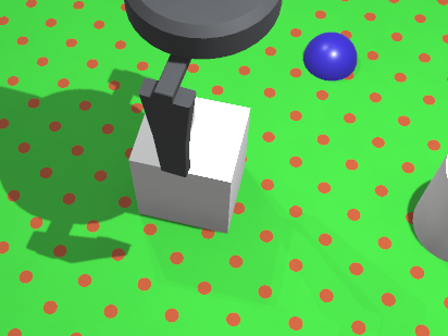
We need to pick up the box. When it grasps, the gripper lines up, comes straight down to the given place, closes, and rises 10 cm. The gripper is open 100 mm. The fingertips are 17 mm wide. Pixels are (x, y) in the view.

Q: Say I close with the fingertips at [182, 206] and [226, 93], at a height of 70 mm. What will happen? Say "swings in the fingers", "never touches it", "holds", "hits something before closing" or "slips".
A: holds
